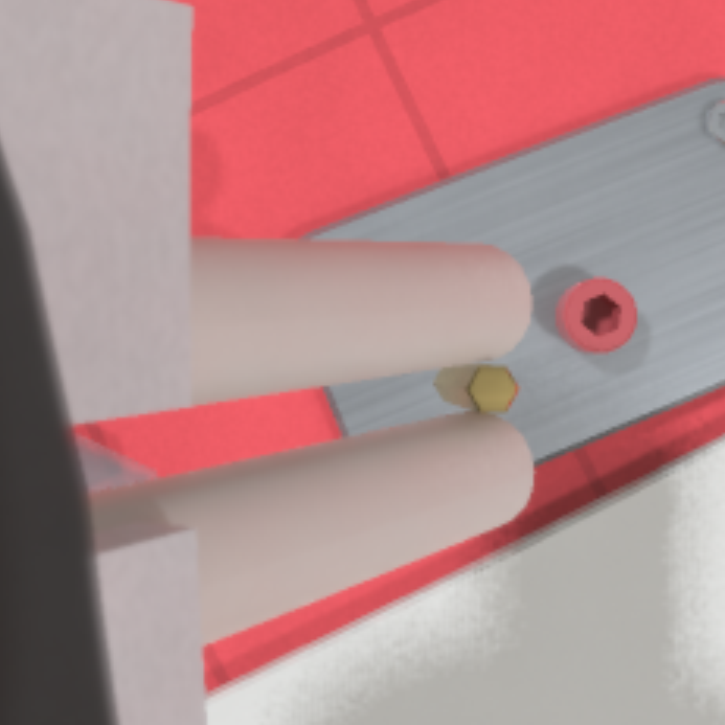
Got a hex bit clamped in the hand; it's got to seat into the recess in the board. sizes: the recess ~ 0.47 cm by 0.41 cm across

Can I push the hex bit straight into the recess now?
No. Roll the hex bit 21° counterclockwise, as seen from its tail end. Shift the hex bit 17 mm right and 7 mm up in the image. Then push it straight in.
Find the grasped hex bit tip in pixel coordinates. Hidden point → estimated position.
(453, 382)
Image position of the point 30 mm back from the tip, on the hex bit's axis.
(485, 388)
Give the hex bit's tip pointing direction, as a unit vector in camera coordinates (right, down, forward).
[-0.24, 0.06, 0.97]
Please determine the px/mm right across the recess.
9.2
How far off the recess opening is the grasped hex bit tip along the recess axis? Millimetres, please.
Can't tell exactly when looking along the axis: probably 7 to 24 mm. A side view would help.
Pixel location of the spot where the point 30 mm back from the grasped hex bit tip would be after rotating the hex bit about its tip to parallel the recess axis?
(491, 387)
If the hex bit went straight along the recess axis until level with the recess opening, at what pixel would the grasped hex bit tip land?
(443, 381)
